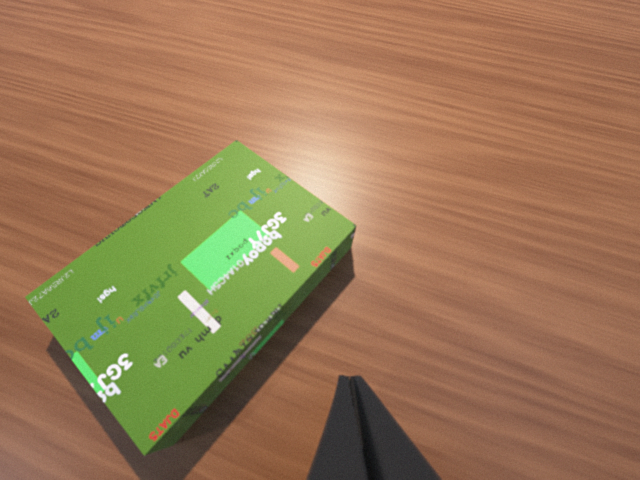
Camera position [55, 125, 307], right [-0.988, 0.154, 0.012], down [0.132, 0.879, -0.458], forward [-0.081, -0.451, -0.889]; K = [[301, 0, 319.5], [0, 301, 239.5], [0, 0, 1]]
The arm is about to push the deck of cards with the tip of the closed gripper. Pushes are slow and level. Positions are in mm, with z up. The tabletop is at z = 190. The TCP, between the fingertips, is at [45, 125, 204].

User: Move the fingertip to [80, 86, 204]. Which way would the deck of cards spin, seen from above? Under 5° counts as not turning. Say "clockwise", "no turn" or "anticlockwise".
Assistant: no turn

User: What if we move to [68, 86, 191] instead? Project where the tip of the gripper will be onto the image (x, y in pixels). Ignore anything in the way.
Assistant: [269, 291]

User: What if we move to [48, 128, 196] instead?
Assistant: [340, 400]

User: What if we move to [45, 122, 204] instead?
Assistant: [346, 376]

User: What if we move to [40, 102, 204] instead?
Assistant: [350, 313]
